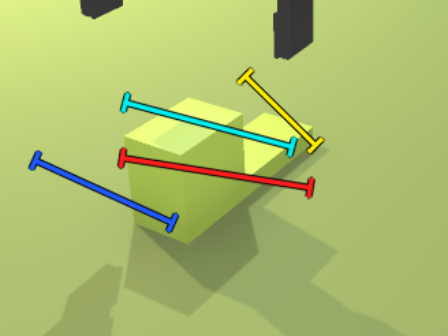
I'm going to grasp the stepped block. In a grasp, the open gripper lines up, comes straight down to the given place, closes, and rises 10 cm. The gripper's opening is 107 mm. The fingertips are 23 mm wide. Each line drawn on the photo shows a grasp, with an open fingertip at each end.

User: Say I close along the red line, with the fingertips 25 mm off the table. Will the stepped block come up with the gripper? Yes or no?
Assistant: Yes
